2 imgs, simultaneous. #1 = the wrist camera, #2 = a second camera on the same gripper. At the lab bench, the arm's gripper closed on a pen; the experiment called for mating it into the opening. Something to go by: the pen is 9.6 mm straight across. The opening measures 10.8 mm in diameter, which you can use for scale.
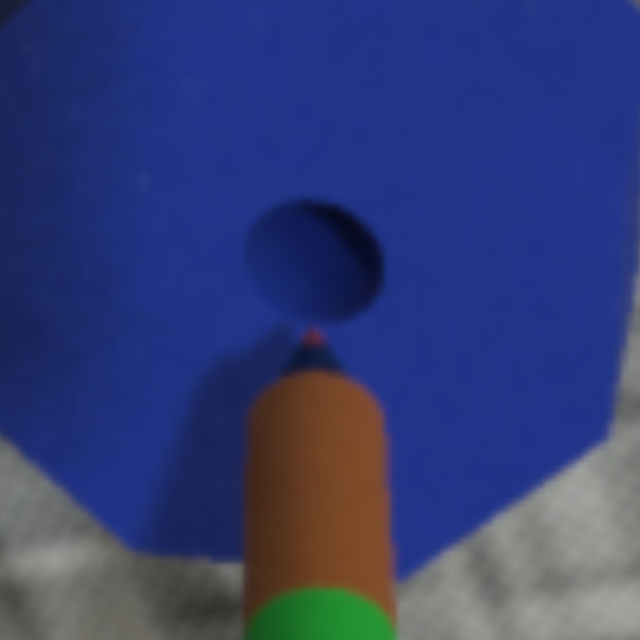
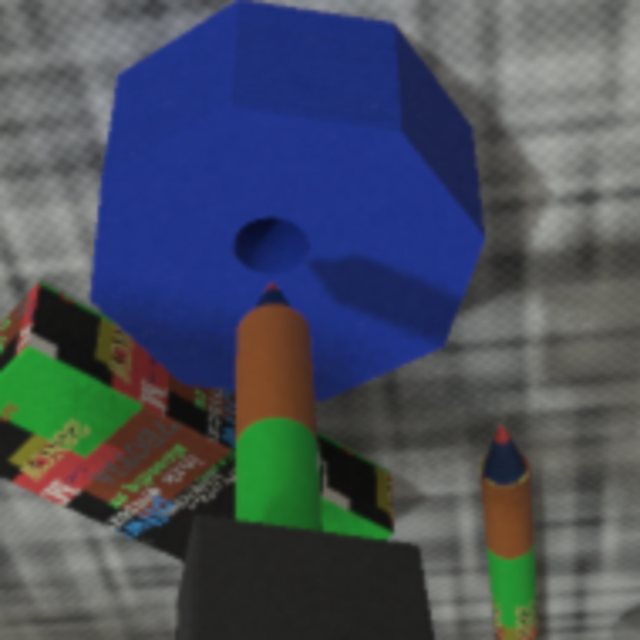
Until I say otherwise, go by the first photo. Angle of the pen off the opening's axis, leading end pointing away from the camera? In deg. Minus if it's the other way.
3

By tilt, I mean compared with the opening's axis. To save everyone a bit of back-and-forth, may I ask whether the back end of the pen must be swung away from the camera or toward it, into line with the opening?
Away

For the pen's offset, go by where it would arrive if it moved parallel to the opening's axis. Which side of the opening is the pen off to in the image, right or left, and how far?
Right, 1.7 mm

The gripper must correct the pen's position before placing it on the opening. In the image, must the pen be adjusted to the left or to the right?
To the left

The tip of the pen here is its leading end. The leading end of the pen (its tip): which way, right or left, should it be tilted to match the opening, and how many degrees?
Right, 11°
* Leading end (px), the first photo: (312, 334)
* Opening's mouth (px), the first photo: (313, 263)
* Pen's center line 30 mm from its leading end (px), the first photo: (318, 593)
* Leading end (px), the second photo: (272, 285)
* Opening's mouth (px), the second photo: (271, 246)
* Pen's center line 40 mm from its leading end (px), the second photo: (277, 475)
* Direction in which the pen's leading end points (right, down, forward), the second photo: [0.00, -0.61, 0.79]
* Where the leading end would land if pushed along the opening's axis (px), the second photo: (273, 237)
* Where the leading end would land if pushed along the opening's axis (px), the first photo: (336, 265)
